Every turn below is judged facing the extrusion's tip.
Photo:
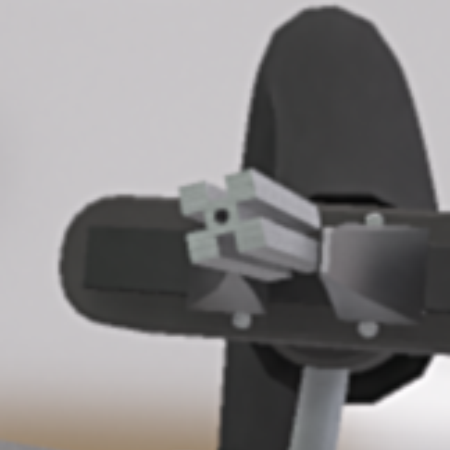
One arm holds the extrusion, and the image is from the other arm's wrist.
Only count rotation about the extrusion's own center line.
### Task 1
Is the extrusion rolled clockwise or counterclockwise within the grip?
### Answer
Counterclockwise

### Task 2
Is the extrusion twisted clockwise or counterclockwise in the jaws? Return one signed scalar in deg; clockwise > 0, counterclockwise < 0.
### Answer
-16
